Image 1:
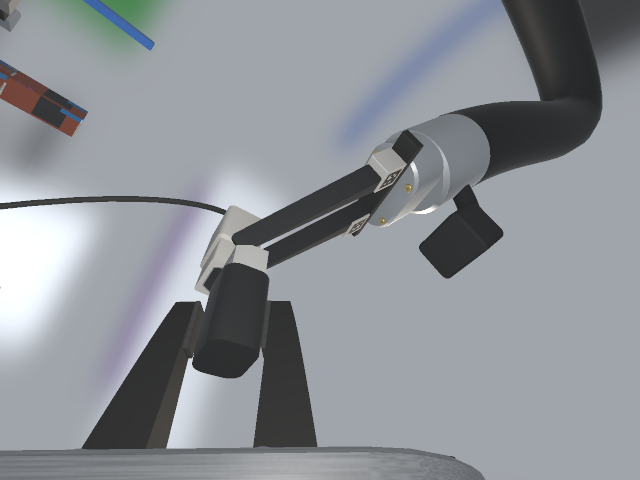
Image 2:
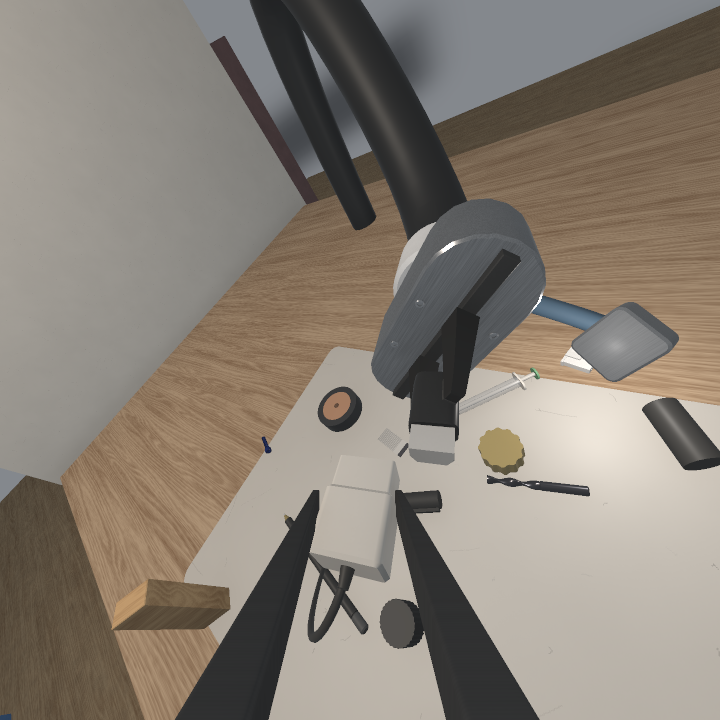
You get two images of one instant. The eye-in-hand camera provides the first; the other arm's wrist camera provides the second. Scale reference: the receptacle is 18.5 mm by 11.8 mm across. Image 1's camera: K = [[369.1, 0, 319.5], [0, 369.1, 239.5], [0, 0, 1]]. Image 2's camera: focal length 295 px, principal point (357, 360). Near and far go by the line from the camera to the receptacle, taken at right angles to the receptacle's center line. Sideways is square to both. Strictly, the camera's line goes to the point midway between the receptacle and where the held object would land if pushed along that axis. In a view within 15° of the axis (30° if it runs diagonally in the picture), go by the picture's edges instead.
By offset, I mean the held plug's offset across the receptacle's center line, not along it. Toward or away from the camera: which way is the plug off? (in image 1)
Toward the camera

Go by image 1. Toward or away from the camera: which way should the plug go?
Away from the camera

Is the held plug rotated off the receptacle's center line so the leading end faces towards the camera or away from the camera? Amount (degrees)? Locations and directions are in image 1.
towards, 0.5°

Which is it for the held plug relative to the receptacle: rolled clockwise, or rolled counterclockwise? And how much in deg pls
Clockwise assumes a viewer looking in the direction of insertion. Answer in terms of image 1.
counterclockwise, 1.5°
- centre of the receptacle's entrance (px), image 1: (221, 282)
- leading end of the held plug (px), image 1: (244, 260)
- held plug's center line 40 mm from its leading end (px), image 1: (225, 355)
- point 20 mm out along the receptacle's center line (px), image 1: (208, 319)
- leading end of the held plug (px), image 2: (431, 457)
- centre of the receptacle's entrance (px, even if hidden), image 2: (370, 468)
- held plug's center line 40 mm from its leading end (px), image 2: (436, 384)
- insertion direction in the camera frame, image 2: [-0.24, 0.66, -0.71]
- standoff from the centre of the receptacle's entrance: 7.5 mm
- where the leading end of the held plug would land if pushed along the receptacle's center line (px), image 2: (430, 474)
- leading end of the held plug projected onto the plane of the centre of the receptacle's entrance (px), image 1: (248, 247)
